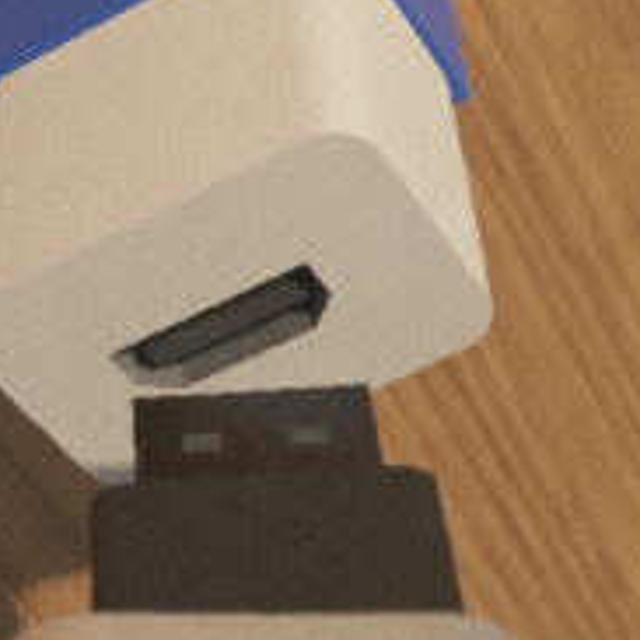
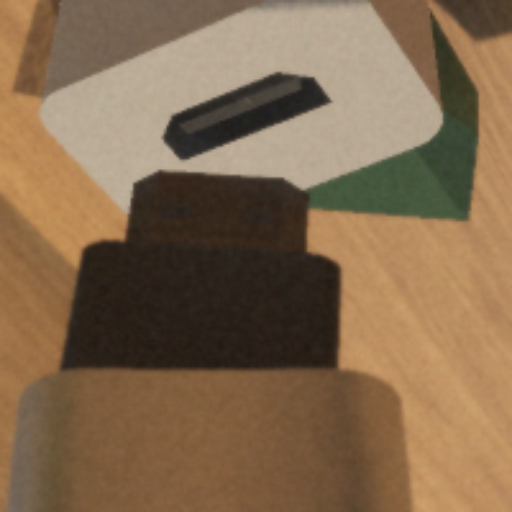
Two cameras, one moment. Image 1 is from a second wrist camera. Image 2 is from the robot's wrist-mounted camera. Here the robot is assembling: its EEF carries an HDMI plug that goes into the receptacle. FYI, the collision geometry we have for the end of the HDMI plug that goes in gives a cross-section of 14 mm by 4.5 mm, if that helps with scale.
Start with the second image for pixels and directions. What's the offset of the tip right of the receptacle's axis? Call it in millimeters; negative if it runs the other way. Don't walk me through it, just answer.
-1.2
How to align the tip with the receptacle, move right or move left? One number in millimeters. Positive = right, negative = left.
+1.2
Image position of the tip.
[221, 190]
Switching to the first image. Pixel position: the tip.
[250, 414]
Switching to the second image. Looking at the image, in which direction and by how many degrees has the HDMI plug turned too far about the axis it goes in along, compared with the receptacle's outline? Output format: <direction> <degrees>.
clockwise 31
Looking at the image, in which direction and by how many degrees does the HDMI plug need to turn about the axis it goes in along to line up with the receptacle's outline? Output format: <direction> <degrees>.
counterclockwise 31
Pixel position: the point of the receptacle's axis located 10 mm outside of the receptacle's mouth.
[236, 203]
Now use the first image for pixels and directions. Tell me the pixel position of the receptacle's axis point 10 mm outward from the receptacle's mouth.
[230, 451]
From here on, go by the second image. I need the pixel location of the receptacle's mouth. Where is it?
[239, 113]
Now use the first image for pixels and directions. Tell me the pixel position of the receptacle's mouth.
[226, 335]
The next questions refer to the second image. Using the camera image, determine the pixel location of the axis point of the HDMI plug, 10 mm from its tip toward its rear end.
[210, 291]
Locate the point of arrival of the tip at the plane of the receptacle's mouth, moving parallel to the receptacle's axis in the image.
[224, 120]
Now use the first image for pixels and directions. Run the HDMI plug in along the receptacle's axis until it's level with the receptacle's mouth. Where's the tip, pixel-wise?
[246, 324]
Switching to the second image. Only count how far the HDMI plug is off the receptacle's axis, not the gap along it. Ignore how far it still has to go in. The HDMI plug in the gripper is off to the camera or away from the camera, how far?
Away from the camera, 0.9 mm.
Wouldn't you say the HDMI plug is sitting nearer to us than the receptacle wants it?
No
